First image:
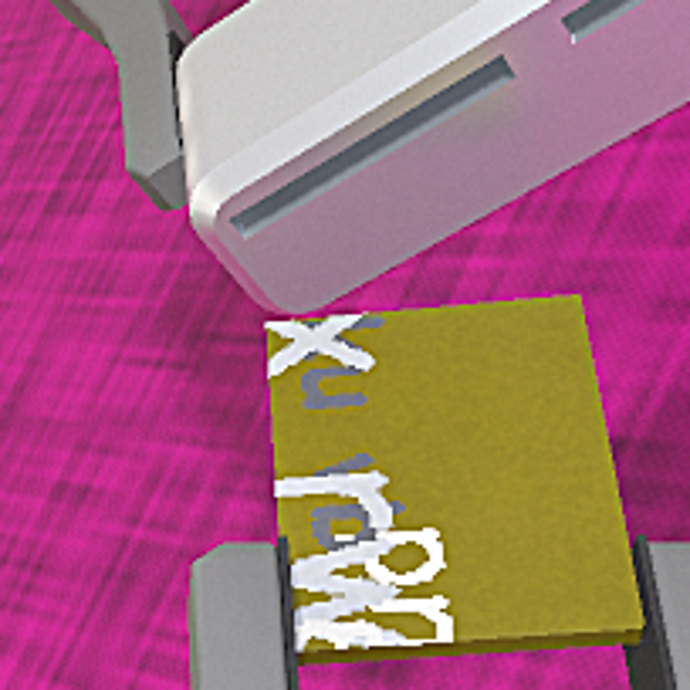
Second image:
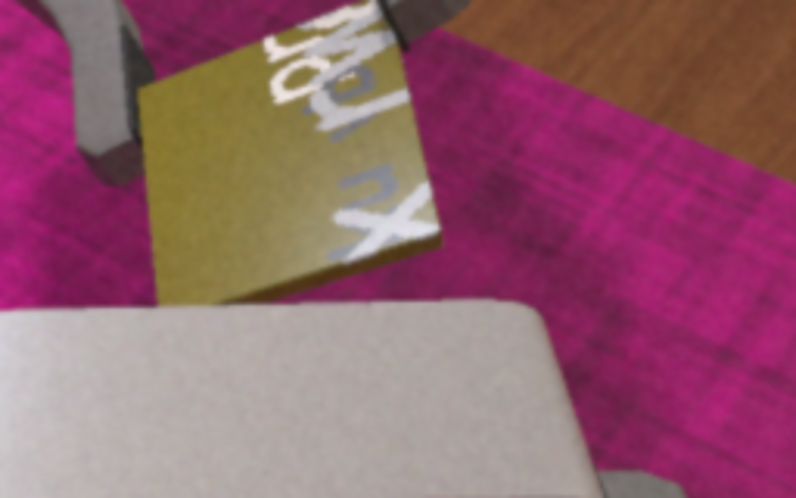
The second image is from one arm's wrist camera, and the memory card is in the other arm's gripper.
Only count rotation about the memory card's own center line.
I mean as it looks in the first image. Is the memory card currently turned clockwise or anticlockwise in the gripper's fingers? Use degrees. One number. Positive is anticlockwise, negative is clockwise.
7.6
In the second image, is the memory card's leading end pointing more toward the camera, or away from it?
toward
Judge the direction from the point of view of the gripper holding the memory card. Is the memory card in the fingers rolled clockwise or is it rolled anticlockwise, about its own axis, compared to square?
anticlockwise
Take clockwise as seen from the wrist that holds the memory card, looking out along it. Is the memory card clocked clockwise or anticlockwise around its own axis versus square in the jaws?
anticlockwise
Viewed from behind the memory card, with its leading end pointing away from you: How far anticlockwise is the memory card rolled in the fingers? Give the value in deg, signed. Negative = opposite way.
7.6
